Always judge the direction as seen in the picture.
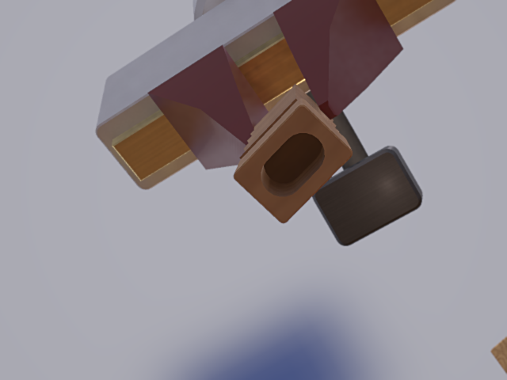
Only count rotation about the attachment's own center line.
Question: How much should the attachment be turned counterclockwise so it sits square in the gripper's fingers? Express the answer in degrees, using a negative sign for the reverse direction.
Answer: -15
